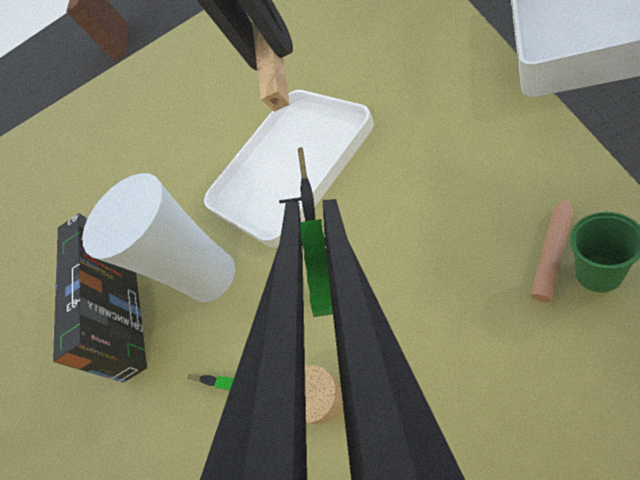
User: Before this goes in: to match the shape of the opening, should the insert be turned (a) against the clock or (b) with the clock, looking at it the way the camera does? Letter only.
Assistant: a

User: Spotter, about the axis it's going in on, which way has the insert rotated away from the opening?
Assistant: Clockwise

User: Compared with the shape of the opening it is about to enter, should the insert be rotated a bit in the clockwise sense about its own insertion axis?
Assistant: No

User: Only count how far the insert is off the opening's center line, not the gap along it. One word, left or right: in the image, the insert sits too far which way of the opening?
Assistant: right

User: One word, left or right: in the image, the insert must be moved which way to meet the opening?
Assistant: left

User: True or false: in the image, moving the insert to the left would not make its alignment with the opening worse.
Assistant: True

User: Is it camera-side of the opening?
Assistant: No.

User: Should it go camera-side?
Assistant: Yes.
